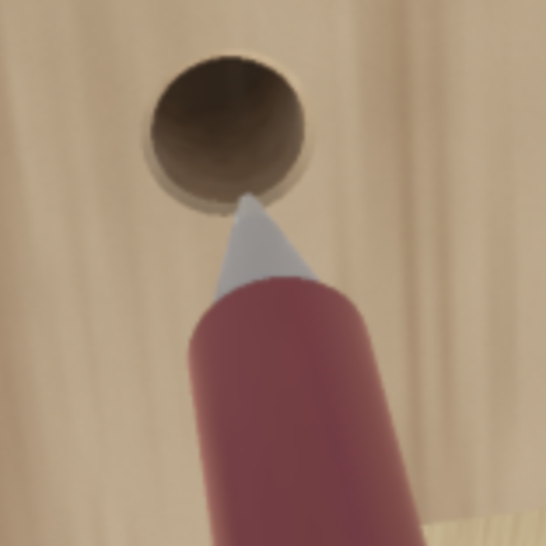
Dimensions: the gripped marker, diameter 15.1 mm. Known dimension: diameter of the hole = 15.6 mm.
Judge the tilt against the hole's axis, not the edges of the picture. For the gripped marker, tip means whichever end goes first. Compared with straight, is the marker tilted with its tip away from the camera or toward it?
It's tilted with its tip toward the camera.
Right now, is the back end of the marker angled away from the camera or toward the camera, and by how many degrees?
Away from the camera, 7 degrees
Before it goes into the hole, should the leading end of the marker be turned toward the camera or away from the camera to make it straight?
away
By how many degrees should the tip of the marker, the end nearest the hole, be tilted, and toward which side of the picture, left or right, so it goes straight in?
2° to the left
